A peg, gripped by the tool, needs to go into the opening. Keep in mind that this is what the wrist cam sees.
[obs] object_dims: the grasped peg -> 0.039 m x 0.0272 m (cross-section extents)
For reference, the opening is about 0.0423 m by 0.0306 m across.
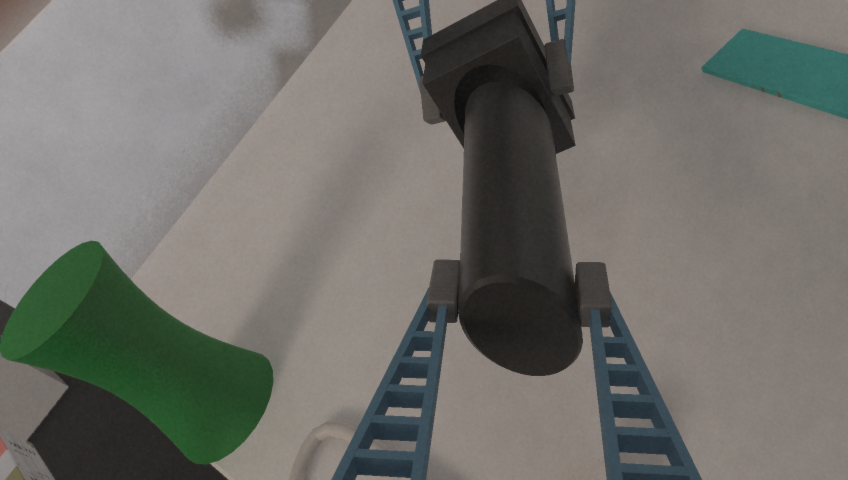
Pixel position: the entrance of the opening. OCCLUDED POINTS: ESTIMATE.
(501, 116)
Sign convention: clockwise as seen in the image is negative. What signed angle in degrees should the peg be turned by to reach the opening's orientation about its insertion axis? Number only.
-4
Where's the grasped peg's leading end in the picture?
(509, 126)
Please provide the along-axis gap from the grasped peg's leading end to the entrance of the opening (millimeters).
6 mm
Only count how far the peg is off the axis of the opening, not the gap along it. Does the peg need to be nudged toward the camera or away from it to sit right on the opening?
Toward it
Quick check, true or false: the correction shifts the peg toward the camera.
True
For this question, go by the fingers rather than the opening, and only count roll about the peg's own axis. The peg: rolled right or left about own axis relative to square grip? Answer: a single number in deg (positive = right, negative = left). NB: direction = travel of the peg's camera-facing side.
-30
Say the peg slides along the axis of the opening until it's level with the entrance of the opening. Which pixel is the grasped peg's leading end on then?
(508, 117)
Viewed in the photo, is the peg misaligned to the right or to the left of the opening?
Right
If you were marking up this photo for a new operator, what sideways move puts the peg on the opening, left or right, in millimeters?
Left, 3 mm
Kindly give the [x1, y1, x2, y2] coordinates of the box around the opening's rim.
[454, 64, 547, 162]
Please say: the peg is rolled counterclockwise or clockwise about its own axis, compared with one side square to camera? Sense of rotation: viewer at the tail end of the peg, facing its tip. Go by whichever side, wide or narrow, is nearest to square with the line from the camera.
Counterclockwise
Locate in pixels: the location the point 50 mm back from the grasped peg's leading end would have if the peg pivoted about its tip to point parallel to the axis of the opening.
(514, 213)
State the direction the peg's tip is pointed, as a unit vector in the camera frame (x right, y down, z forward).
[0.06, -0.64, 0.76]
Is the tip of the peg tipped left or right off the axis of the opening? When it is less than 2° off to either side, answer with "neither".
neither
